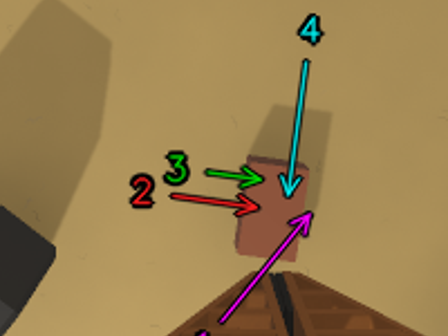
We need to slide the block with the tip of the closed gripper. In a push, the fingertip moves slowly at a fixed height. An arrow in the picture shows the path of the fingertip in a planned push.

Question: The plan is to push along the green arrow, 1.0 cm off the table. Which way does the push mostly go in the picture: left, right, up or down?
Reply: right

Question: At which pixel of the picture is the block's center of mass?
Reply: (271, 207)

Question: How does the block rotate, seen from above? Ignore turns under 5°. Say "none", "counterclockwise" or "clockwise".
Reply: clockwise
